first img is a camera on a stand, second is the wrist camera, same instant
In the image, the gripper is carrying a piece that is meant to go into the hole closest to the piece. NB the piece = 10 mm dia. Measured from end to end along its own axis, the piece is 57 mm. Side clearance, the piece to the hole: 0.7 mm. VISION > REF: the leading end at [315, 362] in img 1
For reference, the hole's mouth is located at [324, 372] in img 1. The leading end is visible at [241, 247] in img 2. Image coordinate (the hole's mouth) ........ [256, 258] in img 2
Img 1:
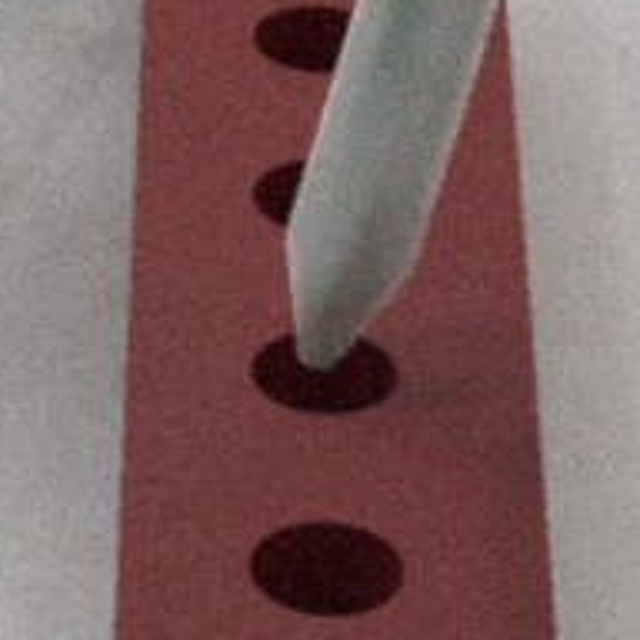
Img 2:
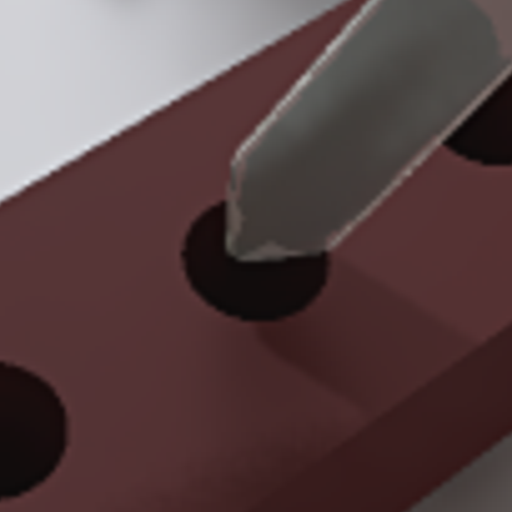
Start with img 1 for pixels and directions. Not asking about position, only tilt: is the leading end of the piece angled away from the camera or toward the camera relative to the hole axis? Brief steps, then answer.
If it were straight, the piece would be seen about 55° from end-on
It's seen about 72° from end-on
Its rear end leans 72 - 55 = 17° away from the camera, so its leading end points toward the camera
Final answer: toward
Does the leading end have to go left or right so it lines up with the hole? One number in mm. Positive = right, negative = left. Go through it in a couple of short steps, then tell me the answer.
Leading end at [315, 362], hole at [324, 372]
Gap along the axis ≈ 1.6 mm
Pushed straight in, it lands at [314, 379]
Its miss has a component of 9.3 px left
Scale that way ≈ 12.97 px/mm
Offset = 9.3 / 12.97 = 0.7 mm
Final answer: 0.7
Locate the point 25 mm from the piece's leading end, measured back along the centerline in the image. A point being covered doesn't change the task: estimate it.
[409, 61]
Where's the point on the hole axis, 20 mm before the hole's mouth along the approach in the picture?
[338, 153]
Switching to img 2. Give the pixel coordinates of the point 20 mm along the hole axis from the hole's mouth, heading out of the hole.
[276, 113]
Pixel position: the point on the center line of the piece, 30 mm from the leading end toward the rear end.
[428, 49]
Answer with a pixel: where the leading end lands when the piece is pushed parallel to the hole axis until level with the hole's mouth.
[240, 257]
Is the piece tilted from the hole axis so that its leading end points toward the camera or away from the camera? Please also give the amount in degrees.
toward, 1°
